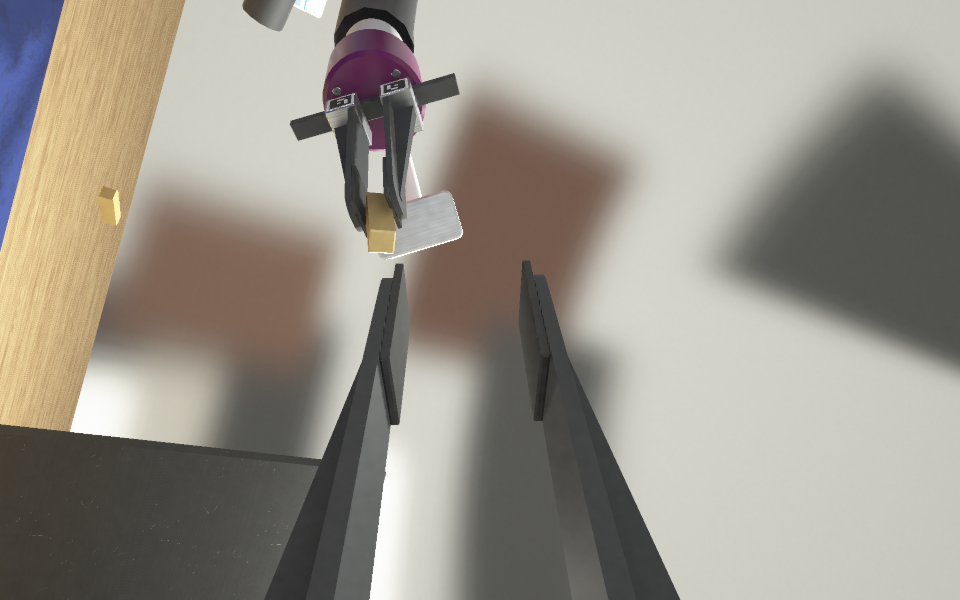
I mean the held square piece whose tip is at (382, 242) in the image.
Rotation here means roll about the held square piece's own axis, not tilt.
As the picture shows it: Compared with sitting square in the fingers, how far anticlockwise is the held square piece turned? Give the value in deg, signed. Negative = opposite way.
-24
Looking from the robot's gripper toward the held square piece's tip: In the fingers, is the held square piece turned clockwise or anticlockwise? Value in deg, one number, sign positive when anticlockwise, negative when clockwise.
24
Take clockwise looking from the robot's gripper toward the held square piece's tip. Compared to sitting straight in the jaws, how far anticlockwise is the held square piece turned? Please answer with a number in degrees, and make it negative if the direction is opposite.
24
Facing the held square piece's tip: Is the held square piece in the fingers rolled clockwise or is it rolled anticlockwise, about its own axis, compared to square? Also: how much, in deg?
24° clockwise
